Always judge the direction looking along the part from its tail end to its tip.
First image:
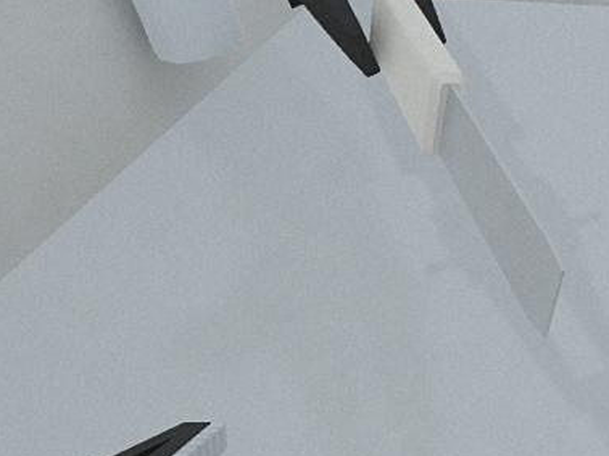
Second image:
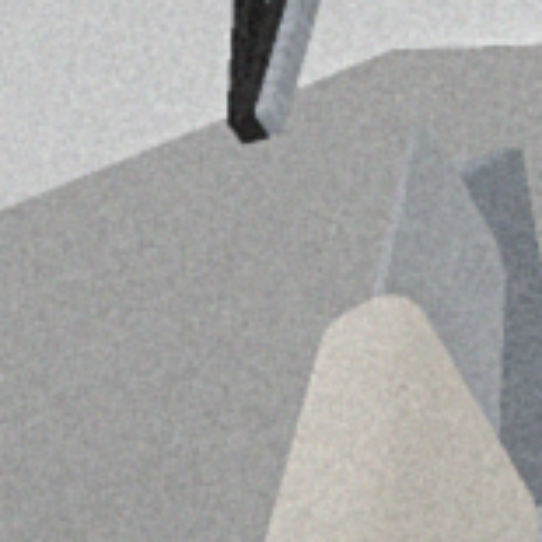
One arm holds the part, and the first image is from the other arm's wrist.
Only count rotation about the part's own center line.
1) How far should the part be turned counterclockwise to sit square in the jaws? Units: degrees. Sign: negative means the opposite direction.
-29

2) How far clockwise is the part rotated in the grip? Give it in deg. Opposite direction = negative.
-29
